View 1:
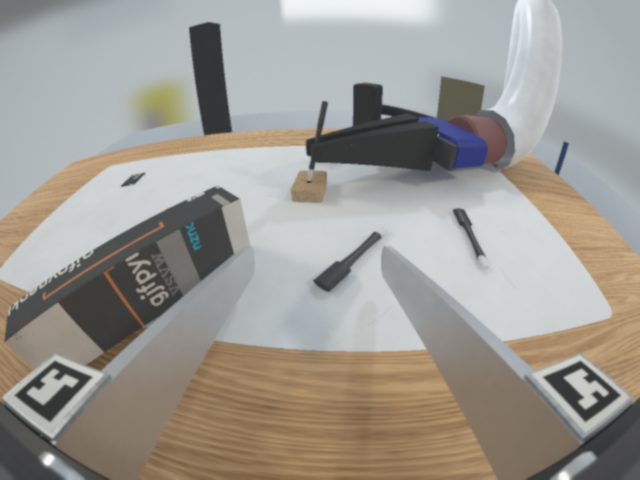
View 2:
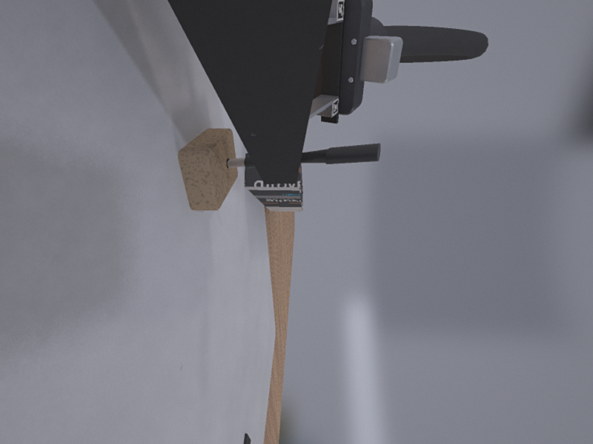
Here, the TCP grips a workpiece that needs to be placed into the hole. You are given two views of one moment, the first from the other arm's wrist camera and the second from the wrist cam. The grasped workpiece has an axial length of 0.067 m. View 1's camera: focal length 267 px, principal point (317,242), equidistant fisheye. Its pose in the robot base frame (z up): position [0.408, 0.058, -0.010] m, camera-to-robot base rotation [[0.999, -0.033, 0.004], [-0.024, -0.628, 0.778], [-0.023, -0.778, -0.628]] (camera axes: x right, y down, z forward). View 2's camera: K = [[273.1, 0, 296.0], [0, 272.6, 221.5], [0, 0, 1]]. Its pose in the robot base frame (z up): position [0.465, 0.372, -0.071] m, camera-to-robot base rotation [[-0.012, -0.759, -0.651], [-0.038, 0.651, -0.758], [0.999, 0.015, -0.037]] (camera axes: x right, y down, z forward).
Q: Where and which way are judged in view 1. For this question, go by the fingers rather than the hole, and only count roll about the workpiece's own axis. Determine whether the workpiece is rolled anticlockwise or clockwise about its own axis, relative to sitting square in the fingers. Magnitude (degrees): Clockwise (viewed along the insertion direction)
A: Unclear from this view: probably between 32° clockwise and 6° anticlockwise. I'd look again from closer, or from another side.

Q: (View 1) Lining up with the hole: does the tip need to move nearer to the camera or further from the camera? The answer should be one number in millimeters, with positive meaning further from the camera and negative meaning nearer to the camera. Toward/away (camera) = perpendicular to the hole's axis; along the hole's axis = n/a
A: 0.0

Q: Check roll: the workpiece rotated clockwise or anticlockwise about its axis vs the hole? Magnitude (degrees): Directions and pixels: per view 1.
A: Hard to tell from this view: probably between 21° clockwise and 18° anticlockwise. A closer look or another angle would help.

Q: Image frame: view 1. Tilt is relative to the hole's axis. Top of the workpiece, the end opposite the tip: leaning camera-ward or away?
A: Away

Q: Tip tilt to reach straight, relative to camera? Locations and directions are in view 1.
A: 16° away from the camera.

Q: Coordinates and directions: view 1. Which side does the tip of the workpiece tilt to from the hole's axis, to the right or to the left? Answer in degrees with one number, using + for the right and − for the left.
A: -13
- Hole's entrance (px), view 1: (309,181)
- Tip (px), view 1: (309,180)
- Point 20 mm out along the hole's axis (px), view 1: (308,159)
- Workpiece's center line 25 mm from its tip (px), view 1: (314,151)
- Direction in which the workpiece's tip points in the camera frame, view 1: [-0.20, 0.91, 0.37]
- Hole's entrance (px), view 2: (228,163)
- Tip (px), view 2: (230,163)
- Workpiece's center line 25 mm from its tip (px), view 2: (278,159)
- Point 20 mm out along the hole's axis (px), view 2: (270,163)
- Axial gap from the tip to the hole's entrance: 1.0 mm
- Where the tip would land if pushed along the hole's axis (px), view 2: (228,163)
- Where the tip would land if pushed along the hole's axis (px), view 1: (309,181)

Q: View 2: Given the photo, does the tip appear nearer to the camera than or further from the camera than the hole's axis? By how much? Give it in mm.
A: 0.0 mm

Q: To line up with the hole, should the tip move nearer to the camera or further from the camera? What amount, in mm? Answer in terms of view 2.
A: 0.0 mm
